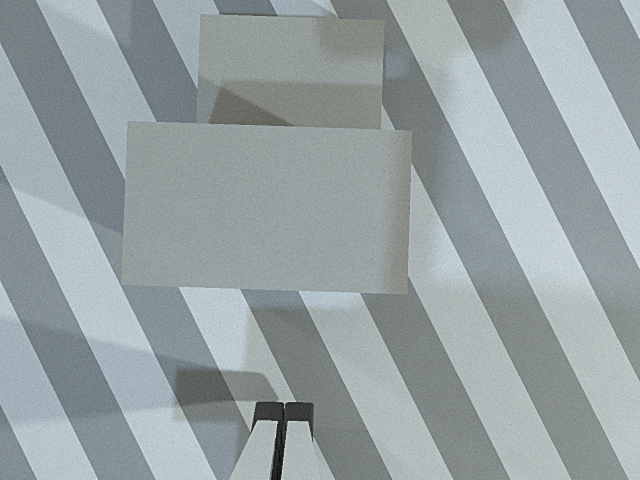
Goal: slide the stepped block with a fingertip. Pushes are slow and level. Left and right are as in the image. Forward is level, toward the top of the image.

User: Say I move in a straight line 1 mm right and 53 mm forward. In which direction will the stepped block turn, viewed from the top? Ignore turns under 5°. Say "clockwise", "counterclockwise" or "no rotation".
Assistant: no rotation
